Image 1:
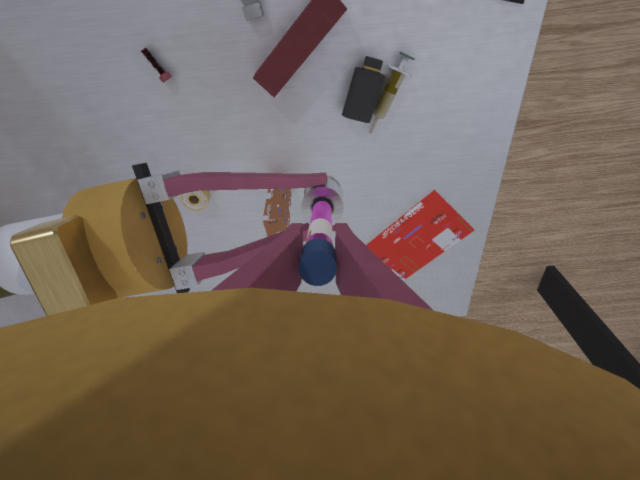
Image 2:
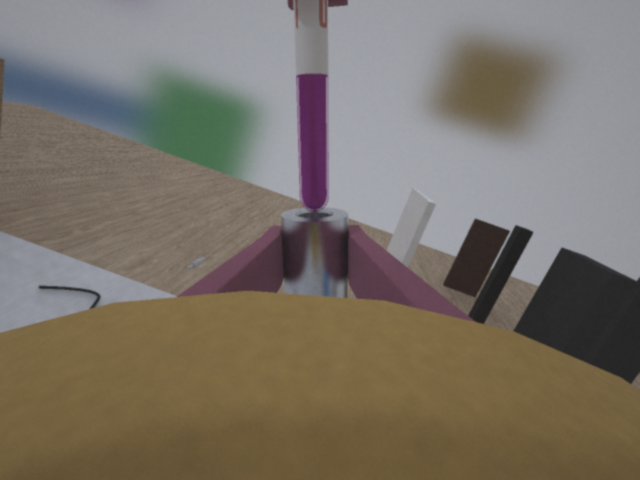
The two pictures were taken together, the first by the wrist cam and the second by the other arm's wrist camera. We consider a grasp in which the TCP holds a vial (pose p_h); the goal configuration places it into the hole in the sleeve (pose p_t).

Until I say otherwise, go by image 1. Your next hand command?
It's lined up and straight, so push it straight in.
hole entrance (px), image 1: (322, 207)
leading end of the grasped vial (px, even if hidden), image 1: (322, 208)
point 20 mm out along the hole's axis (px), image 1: (321, 215)
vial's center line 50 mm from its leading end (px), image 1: (320, 229)
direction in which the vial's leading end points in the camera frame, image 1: [0.02, -0.31, 0.95]
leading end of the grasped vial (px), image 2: (314, 211)
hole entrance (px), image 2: (314, 213)
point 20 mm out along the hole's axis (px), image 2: (313, 165)
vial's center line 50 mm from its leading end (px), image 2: (312, 80)
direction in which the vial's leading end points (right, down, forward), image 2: [0.01, 0.96, 0.29]
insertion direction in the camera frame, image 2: [0.01, 0.96, 0.29]
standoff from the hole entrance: 1.1 mm
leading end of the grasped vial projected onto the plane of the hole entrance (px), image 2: (314, 213)
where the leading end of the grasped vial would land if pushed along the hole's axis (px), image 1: (322, 207)

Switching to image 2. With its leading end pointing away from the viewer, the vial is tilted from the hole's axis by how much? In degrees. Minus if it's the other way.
0

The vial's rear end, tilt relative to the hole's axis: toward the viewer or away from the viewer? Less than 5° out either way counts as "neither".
neither
